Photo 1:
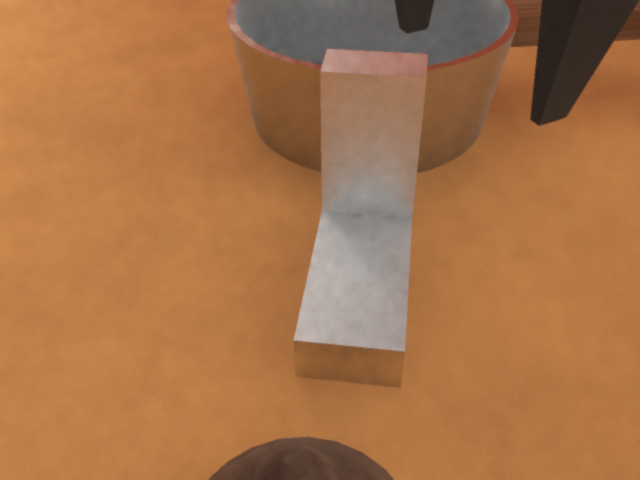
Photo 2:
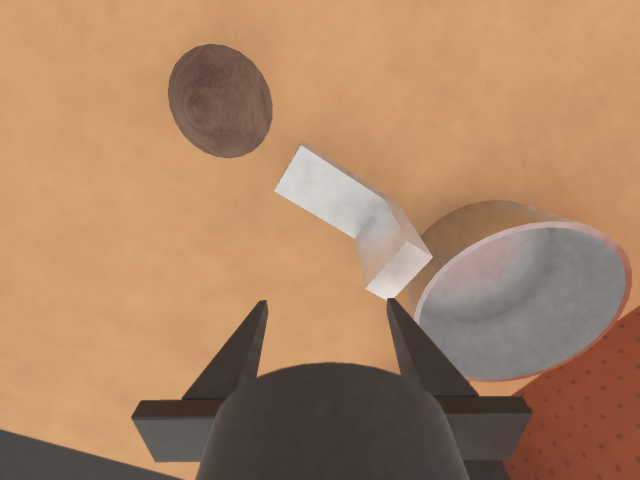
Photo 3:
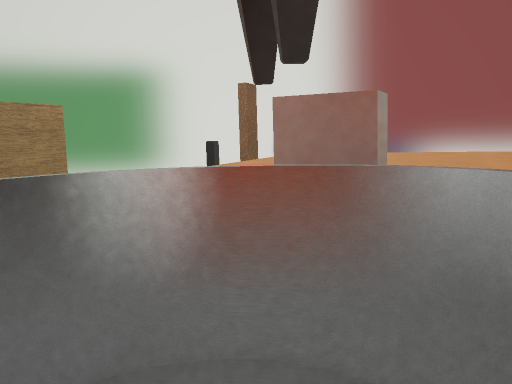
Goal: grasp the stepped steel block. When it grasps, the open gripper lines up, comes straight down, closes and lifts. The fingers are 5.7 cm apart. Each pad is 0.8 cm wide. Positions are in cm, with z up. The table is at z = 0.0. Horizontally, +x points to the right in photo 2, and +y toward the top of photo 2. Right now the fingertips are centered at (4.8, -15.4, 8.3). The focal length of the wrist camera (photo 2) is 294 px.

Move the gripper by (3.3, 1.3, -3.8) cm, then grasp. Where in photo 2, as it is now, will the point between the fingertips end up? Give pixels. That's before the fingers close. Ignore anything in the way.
(384, 243)

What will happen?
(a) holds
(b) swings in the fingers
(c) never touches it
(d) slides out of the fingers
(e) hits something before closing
a
